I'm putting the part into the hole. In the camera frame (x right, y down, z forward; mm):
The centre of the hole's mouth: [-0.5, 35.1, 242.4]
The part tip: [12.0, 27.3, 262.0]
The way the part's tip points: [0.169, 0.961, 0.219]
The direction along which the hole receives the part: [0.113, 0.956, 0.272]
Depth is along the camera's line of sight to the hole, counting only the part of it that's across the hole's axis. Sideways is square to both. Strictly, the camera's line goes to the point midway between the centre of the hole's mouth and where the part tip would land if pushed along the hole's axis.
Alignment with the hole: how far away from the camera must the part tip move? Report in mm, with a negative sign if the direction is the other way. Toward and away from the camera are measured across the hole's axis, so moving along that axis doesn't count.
-20.7
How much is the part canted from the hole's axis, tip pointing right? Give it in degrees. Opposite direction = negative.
+3
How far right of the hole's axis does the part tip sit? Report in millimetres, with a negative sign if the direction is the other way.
+13.1
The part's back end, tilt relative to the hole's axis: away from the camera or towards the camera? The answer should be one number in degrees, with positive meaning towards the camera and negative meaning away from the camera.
-3
